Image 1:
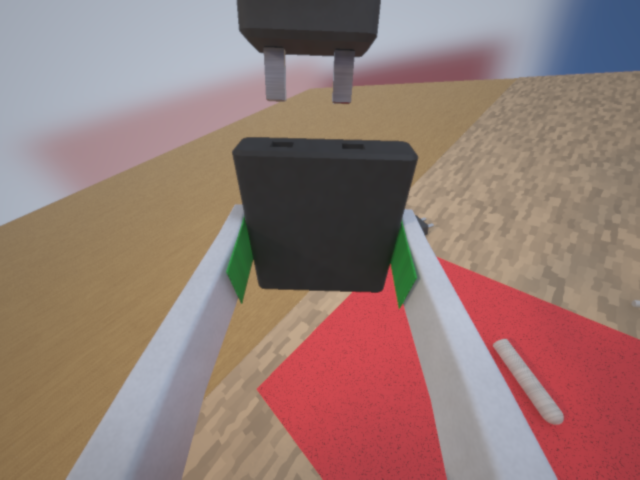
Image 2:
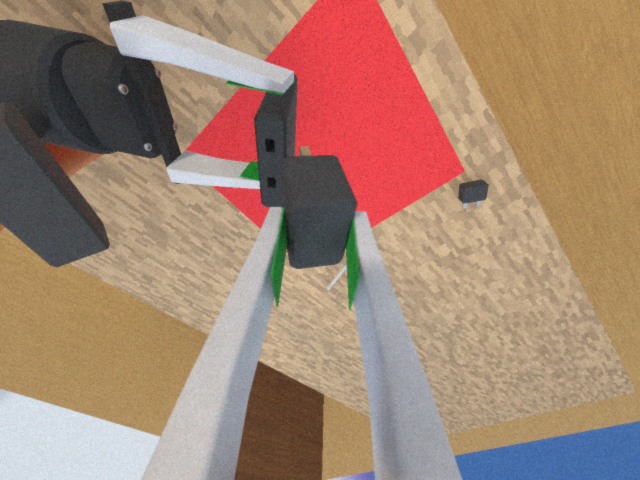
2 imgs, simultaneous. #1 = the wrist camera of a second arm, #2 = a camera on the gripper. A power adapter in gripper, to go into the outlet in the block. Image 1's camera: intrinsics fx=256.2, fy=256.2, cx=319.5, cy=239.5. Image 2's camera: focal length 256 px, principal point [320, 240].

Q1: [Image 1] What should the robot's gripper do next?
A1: Tilt the power adapter's back end 13 degrees towards the camera, pivoting on its tip. Shift the power adapter 2.8 mm right and 17.2 mm towards the camera. Then slide it straight in.
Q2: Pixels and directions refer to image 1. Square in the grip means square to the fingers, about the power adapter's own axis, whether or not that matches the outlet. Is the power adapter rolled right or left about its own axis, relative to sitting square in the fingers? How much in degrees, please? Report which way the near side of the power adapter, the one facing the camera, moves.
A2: left, 3 degrees
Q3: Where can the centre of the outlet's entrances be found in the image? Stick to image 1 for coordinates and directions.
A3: [317, 145]
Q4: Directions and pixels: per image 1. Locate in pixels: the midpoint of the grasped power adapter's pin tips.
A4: [308, 102]
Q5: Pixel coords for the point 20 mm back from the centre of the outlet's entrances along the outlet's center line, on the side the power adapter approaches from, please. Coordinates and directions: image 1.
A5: [318, 67]
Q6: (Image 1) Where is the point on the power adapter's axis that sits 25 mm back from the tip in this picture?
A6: [310, 7]
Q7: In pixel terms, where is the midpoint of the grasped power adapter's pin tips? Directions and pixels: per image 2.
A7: [302, 172]
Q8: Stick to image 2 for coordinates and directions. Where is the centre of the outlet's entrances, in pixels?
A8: [270, 165]
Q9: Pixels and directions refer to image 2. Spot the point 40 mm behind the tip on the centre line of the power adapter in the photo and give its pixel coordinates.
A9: [318, 232]
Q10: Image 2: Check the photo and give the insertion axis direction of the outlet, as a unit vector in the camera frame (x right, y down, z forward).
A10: [0.03, -0.75, 0.66]
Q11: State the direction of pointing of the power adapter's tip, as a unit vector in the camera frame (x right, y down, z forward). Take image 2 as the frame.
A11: [-0.20, -0.76, 0.62]
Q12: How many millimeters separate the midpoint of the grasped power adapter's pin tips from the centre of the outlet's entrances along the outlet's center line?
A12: 8.5 mm
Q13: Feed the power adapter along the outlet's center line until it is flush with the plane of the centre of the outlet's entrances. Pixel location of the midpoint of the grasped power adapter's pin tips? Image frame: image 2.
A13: [303, 162]
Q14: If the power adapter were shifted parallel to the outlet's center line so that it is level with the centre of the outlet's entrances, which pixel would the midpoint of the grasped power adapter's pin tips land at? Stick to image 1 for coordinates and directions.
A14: [309, 129]
